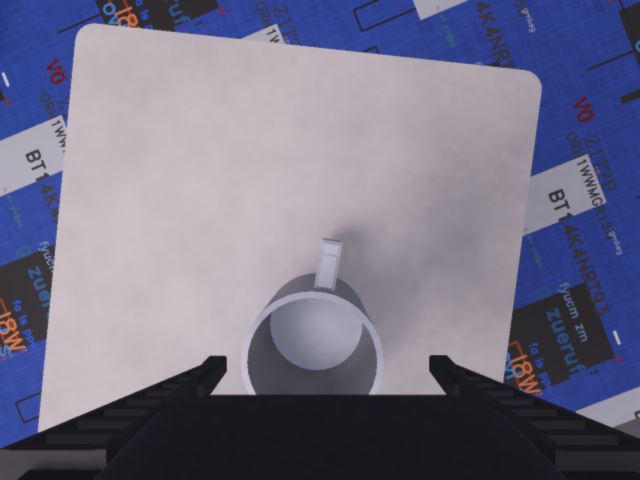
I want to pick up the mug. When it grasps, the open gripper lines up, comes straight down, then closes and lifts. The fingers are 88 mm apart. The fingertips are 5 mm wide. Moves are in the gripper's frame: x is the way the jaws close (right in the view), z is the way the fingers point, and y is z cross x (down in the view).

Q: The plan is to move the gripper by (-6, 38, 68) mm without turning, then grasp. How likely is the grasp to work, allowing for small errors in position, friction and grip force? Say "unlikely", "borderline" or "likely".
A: borderline

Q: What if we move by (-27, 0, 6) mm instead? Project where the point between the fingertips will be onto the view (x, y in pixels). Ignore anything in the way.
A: (267, 359)

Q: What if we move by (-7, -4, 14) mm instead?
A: (312, 344)

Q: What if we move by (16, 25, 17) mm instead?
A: (361, 402)

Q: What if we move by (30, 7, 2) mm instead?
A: (395, 377)

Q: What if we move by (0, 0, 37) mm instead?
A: (327, 338)

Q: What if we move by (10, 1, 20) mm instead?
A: (348, 350)

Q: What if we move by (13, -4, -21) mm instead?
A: (361, 374)

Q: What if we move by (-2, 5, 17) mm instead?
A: (323, 360)
